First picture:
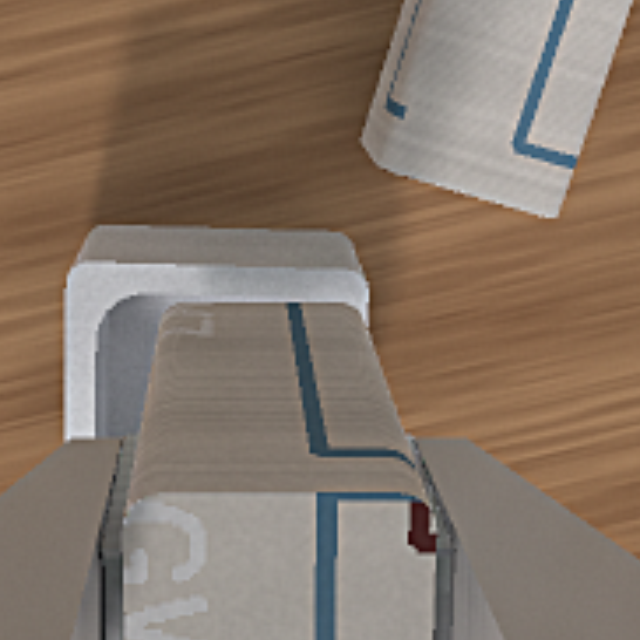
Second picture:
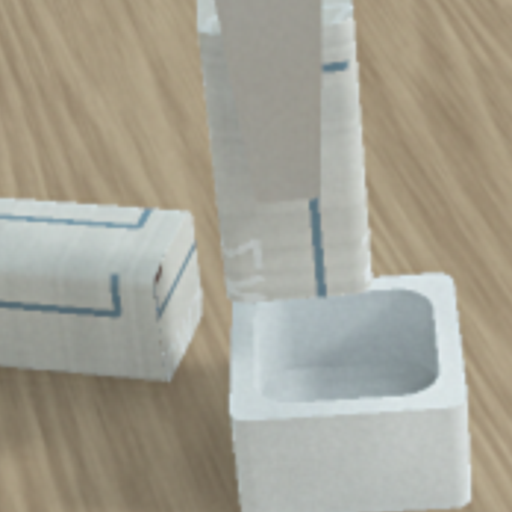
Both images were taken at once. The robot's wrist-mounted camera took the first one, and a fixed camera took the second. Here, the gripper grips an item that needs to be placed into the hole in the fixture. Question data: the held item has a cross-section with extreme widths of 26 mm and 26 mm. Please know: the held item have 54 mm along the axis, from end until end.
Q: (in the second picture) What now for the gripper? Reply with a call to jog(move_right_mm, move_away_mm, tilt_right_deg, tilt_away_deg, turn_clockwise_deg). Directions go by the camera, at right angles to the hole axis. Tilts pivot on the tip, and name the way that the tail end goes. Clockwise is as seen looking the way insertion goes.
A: jog(7.4, -6.4, 0, 0, 2)
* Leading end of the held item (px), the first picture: x=261, y=400
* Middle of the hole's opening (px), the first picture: x=213, y=410
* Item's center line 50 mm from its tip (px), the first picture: x=277, y=615
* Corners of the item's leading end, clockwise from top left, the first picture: x=158, y=301, x=365, y=301, x=362, y=496, x=160, y=496
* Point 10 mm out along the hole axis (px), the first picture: x=212, y=438
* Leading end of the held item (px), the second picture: x=297, y=258
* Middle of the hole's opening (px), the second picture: x=345, y=344
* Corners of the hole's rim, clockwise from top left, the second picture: x=254, y=298, x=431, y=286, x=442, y=393, x=253, y=405
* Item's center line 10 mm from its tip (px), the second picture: x=293, y=212
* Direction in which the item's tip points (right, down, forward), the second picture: [0.09, 0.84, 0.53]
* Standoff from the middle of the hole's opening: 15.2 mm
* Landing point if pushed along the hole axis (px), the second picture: x=303, y=327
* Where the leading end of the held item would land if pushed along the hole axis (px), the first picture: x=259, y=360

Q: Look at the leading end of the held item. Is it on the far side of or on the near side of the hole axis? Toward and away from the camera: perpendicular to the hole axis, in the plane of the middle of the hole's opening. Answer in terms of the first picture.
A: Near side

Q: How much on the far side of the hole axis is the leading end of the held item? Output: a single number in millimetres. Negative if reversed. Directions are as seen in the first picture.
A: -7.3
